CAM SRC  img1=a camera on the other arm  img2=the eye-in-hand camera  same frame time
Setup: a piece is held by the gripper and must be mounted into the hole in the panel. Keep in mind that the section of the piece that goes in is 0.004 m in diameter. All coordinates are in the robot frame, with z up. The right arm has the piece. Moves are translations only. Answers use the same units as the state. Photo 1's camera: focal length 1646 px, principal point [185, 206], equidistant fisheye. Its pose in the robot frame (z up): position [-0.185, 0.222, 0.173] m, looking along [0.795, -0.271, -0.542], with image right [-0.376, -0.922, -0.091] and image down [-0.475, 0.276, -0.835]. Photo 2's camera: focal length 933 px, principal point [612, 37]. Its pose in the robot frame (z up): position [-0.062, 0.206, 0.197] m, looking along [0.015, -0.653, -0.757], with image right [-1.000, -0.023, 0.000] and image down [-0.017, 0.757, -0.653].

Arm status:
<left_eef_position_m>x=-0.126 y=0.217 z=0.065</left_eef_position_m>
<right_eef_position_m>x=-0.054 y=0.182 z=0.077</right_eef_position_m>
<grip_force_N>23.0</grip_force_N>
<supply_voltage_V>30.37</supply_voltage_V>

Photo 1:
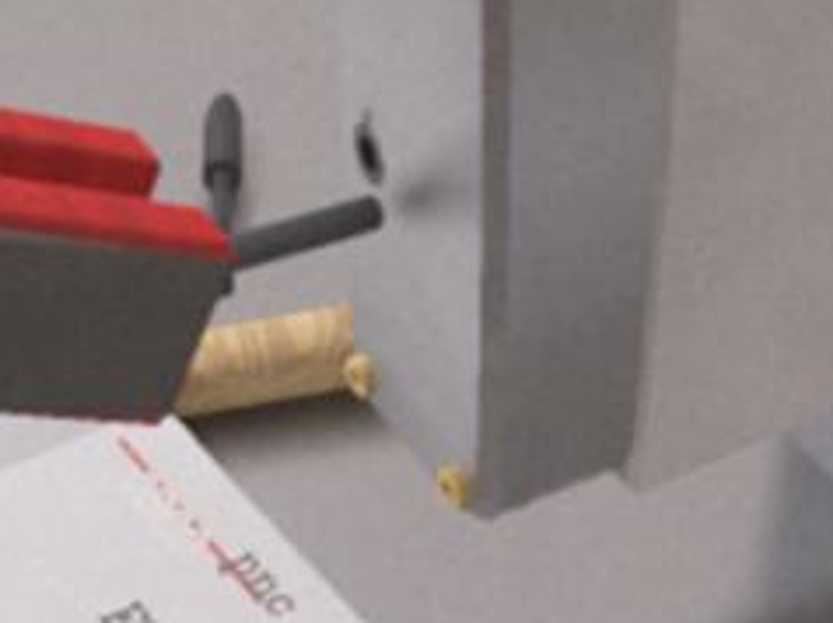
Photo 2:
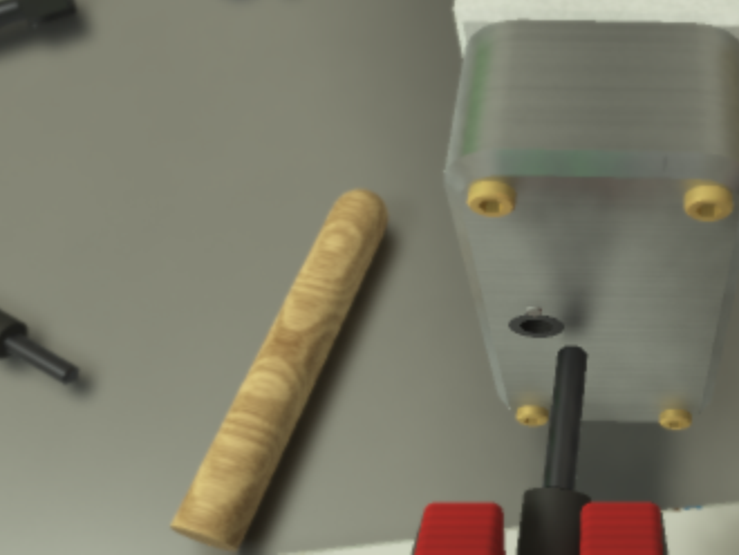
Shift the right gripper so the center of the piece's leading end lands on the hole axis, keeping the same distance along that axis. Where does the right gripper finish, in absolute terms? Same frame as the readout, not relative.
x=-0.049 y=0.182 z=0.081
